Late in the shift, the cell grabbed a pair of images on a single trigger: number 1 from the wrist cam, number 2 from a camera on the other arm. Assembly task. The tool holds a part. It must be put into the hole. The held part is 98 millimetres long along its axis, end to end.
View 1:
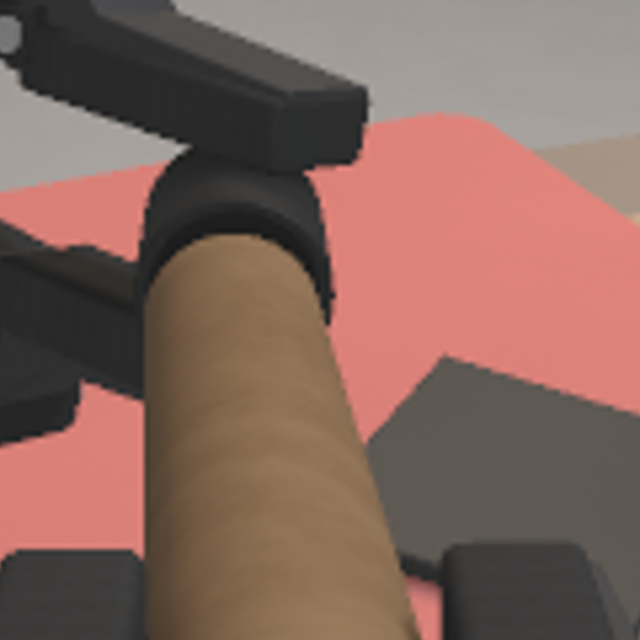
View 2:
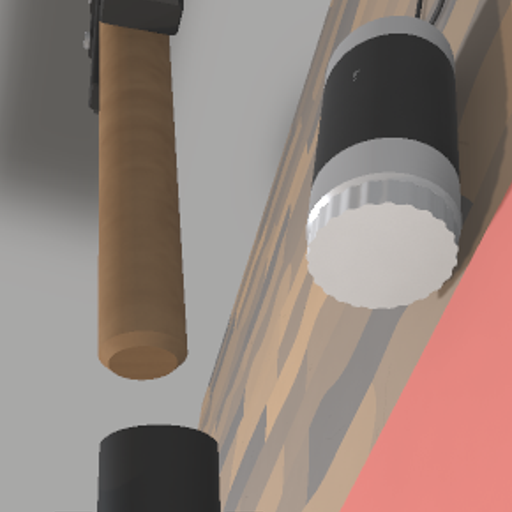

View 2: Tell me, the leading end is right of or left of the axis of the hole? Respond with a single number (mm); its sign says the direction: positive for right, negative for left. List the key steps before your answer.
Leading end at (143, 363), hole at (158, 446)
Gap along the axis ≈ 16.3 mm
Pushed straight in, it lands at (142, 444)
Its miss has a component of 16.6 px left
Scale that way ≈ 5.52 px/mm
Offset = 16.6 / 5.52 = 3.0 mm
Answer: -3.0
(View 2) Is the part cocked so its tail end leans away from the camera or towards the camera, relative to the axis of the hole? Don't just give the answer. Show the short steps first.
Leading end at (143, 363)
50 mm back along its center line: (137, 166)
If it were straight, that would be at (145, 160)
The difference has a component of 5.9 px away from the camera
At about 3.28 px/mm, that's 5.9 / 3.28 = 1.8 mm
Its tail end leans asin(1.8 / 50) = 2° that way, so its leading end points towards the camera
Answer: away
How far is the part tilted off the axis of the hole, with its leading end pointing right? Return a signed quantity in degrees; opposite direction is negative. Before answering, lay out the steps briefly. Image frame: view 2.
Leading end at (143, 363)
50 mm back along its center line: (137, 166)
If it were straight, that would be at (145, 160)
The difference has a component of 7.3 px left
At about 4.55 px/mm, that's 7.3 / 4.55 = 1.6 mm
Its tail end leans asin(1.6 / 50) = 2° that way, so its leading end points right
Answer: 2
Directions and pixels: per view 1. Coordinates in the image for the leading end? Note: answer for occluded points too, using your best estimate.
(231, 314)
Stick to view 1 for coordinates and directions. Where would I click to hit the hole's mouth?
(233, 296)
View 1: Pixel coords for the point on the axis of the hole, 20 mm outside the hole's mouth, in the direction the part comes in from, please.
(234, 356)
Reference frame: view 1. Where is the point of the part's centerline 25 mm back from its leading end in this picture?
(243, 392)
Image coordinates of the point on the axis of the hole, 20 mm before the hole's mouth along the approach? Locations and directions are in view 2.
(158, 348)
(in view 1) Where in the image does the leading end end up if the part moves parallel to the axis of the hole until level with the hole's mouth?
(231, 268)
